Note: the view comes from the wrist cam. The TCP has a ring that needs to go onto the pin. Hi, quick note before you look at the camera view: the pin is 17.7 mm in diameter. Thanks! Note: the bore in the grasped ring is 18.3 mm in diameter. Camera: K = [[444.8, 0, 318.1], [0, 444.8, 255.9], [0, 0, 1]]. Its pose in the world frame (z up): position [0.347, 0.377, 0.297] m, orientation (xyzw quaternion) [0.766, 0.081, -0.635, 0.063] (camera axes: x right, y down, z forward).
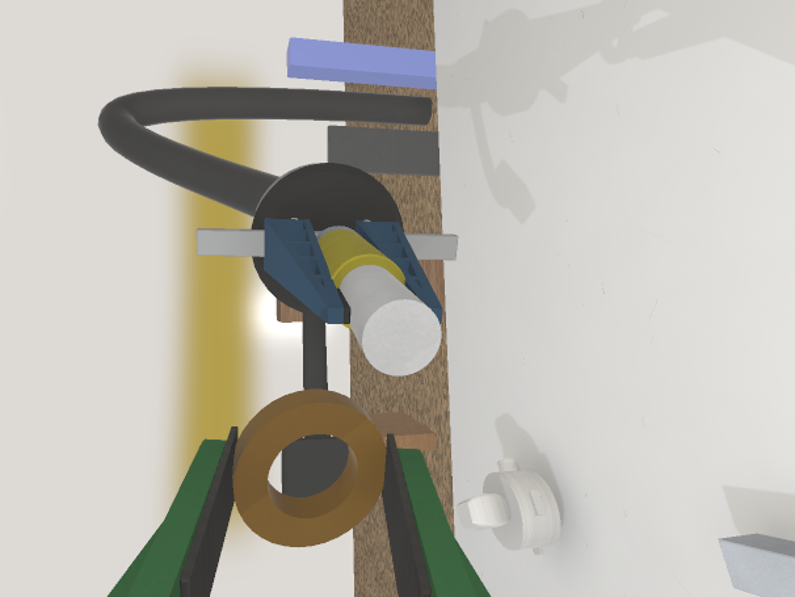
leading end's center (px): (307, 458)
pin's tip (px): (402, 338)
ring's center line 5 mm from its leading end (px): (312, 473)
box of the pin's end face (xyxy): [362, 299, 441, 375]
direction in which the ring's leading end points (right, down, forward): [-0.23, -0.17, 0.96]
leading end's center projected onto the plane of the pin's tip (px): (304, 441)
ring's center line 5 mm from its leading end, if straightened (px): (309, 474)

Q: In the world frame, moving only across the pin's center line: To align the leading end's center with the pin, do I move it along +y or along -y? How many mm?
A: 24.3 mm +y

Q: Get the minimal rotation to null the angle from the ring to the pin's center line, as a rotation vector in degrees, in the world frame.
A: [0, -7, -2]

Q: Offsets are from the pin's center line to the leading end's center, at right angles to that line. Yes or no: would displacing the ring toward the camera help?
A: Yes

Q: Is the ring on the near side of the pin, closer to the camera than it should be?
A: No

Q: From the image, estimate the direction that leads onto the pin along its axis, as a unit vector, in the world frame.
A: [-1.00, 0.00, -0.07]

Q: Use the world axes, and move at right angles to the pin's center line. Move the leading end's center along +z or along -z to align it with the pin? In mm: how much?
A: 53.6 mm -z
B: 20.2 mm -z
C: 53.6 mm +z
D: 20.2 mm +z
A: B
